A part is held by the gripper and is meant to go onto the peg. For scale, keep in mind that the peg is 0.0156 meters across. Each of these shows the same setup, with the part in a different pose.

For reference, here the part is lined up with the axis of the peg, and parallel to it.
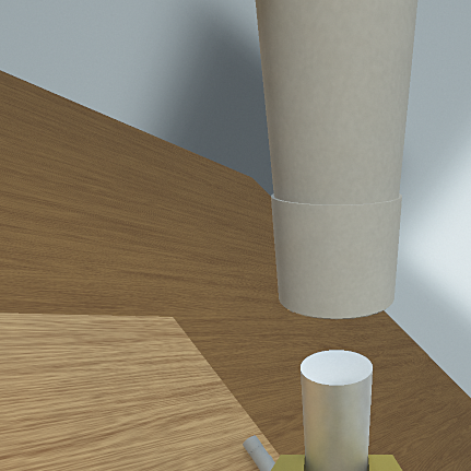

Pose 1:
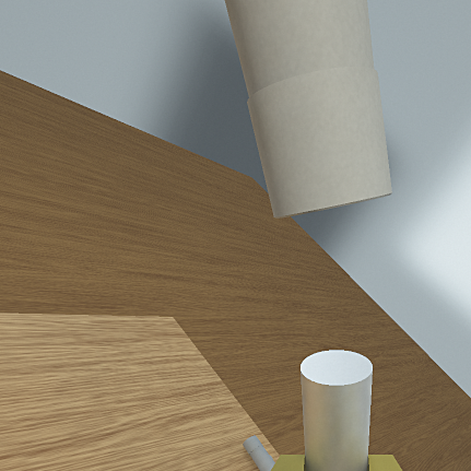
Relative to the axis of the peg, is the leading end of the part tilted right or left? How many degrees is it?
Right, 11°
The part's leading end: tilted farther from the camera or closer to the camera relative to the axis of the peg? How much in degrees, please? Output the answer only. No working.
Closer, 7°
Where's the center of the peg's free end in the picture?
[336, 366]
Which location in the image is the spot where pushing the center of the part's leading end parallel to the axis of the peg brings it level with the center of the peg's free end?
[333, 353]

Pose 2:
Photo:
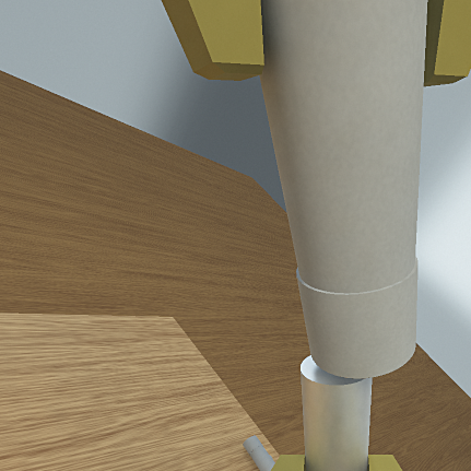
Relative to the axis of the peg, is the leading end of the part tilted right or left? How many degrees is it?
Right, 6°
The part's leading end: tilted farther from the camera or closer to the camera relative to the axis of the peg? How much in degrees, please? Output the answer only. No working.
Farther, 9°
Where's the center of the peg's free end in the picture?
[336, 366]
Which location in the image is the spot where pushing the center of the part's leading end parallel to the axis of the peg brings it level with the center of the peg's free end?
[361, 362]

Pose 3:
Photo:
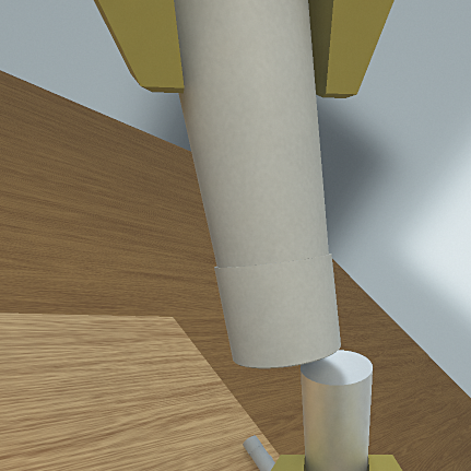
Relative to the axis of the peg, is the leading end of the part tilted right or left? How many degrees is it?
Right, 5°
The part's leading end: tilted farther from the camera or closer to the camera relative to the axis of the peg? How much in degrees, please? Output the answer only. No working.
Closer, 12°
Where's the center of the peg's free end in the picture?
[336, 366]
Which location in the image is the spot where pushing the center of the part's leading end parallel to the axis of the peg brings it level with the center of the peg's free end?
[288, 369]
